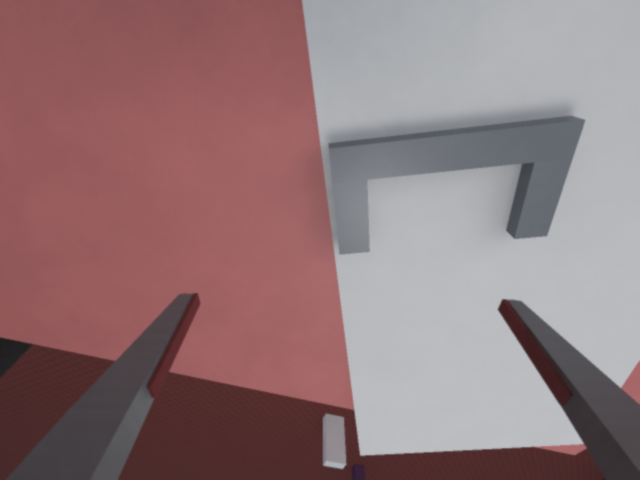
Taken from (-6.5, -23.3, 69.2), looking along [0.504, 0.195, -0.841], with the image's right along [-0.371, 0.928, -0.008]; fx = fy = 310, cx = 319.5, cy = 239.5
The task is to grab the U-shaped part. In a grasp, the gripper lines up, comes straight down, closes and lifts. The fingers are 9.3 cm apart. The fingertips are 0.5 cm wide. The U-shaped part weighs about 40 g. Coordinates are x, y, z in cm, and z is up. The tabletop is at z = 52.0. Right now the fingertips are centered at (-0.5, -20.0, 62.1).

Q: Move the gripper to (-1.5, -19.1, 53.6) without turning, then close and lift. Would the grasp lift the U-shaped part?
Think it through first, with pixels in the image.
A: Open fingertips: (272, 178) and (448, 182)
Their height above the table: 1.6 cm
Way in: clear.
Between the pads: nothing. They close 0.6 cm short of it.
Answer: No

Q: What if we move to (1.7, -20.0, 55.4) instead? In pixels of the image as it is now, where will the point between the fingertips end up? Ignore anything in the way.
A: (323, 239)

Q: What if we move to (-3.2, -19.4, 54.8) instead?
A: (374, 155)

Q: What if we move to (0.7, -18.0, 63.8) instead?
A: (399, 390)

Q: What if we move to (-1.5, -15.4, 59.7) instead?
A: (464, 273)
